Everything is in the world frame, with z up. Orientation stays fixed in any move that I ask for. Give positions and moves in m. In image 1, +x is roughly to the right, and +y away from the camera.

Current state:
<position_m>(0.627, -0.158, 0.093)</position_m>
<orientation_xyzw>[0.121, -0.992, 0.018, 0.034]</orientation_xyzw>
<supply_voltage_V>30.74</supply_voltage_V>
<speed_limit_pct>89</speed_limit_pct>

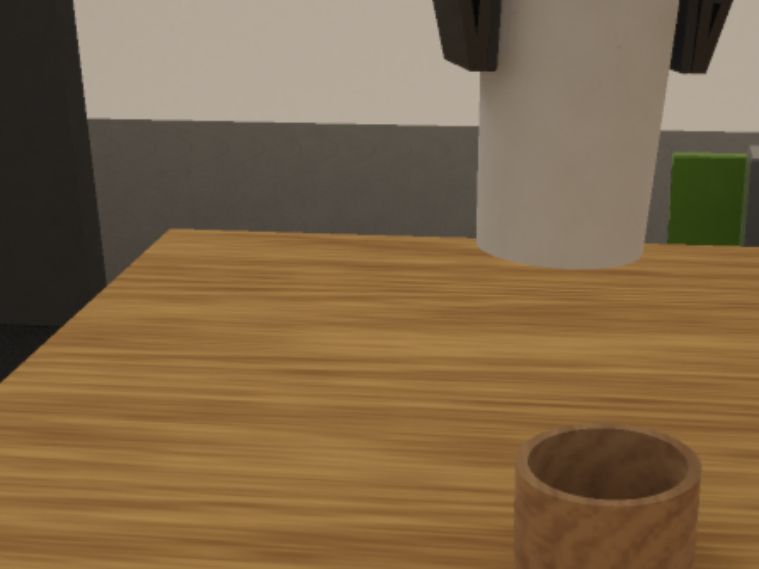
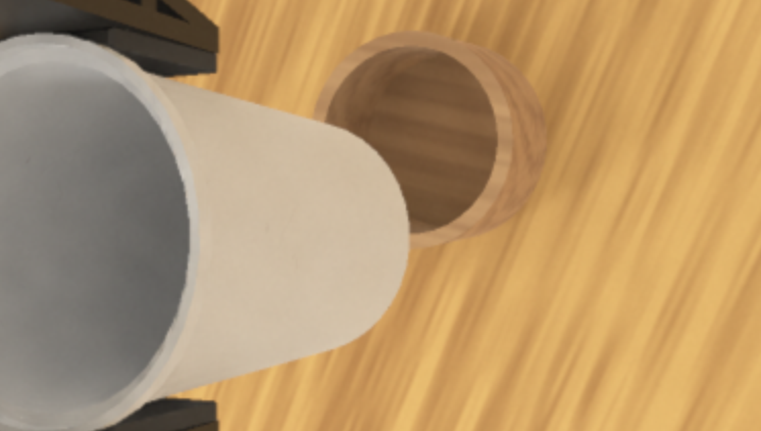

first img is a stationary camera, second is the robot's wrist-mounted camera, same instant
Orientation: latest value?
[0.121, -0.992, 0.018, 0.034]

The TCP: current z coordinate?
0.093 m
